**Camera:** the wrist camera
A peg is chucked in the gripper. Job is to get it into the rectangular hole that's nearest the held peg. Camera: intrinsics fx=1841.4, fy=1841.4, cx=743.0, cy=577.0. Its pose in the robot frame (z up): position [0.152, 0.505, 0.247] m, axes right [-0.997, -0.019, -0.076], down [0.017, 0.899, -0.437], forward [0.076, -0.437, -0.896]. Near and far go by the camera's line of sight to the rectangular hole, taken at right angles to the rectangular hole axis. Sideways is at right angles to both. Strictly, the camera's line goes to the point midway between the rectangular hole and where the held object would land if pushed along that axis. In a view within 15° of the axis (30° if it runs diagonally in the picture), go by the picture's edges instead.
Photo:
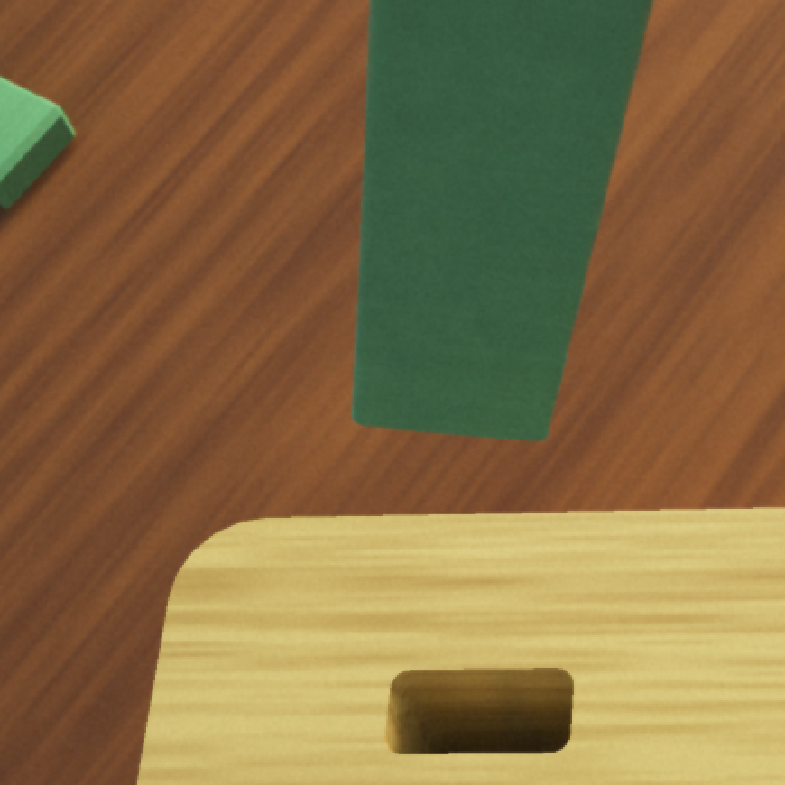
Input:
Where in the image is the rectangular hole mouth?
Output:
(479, 710)

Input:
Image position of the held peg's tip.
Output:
(451, 403)

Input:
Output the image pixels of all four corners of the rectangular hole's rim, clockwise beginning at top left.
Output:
(392, 669), (575, 667), (569, 752), (382, 754)

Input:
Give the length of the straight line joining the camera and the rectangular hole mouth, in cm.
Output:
20.8 cm

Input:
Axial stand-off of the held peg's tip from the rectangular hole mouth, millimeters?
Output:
36 mm

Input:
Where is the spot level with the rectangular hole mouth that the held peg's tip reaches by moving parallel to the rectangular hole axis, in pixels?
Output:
(519, 564)

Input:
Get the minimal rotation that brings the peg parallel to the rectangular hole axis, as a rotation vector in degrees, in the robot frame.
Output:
[1, 17, 0]

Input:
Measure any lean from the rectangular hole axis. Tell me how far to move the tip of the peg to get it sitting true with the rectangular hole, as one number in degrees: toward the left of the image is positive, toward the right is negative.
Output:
-14°

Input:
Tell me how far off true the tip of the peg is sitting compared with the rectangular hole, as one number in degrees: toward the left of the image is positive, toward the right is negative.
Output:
14°

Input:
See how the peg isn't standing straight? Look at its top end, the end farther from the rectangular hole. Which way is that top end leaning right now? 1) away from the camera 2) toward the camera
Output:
2

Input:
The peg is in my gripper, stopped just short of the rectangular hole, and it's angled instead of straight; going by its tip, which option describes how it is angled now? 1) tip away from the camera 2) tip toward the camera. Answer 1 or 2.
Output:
1

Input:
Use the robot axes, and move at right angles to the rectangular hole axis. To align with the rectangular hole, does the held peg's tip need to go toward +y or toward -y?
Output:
+y

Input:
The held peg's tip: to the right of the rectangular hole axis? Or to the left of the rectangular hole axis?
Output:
right

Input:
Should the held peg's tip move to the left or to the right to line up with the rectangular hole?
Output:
left

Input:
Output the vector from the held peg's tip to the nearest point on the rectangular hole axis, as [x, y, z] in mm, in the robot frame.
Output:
[3.2, 18.1, 0.0]

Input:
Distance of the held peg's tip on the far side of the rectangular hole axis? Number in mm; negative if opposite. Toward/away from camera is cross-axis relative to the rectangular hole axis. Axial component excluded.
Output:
15

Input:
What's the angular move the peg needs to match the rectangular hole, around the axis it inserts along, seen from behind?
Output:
2 degrees clockwise

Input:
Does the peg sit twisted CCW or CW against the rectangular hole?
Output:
It sits twisted 2° CCW.
